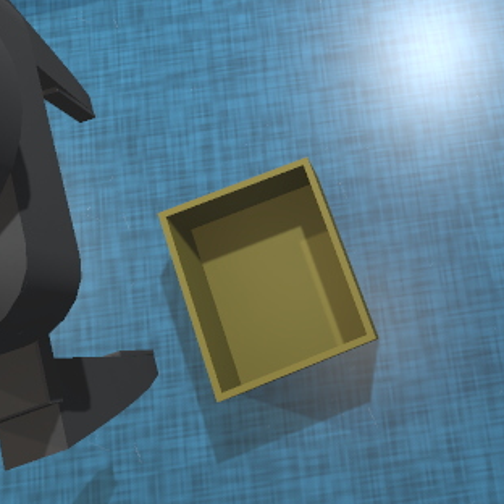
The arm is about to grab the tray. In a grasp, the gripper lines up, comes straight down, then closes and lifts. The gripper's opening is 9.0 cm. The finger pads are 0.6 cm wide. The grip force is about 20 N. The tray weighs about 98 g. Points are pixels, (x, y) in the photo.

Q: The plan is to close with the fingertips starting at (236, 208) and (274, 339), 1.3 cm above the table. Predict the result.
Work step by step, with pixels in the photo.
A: Way in: a finger hits the tray at (216, 195).
Answer: A finger hits the tray on the way in.
